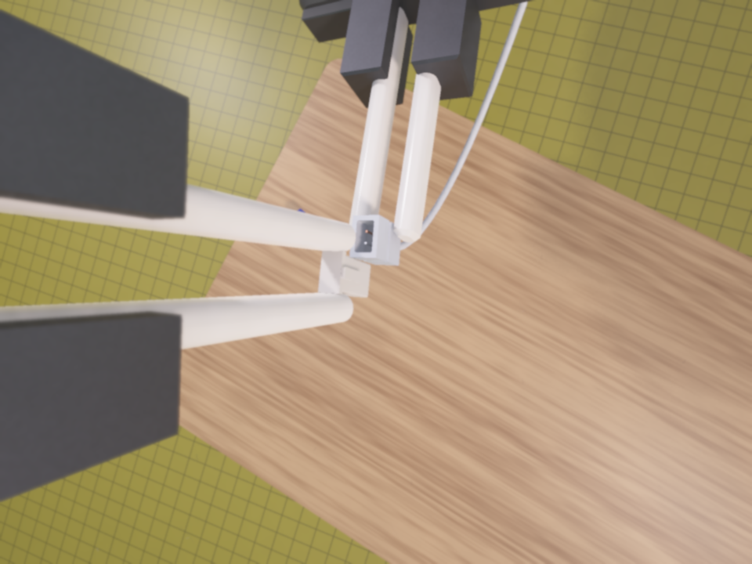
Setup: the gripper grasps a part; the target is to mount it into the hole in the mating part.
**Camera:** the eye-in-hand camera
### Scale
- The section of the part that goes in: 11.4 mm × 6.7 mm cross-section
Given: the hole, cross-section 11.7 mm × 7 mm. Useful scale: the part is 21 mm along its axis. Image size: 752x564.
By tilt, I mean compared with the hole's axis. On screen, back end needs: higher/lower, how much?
Lower, 2°
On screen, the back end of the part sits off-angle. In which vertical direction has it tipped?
Up
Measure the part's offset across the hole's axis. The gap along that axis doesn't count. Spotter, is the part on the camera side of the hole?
Yes
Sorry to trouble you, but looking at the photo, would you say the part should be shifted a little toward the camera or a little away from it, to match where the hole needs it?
away
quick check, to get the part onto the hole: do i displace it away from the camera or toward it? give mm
away from the camera, 5 mm
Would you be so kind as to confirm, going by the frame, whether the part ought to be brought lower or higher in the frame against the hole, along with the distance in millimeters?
Higher, 15 mm
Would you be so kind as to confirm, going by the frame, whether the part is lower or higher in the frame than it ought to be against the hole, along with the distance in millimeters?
Lower, 15 mm
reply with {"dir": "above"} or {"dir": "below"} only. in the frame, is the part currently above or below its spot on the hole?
{"dir": "below"}
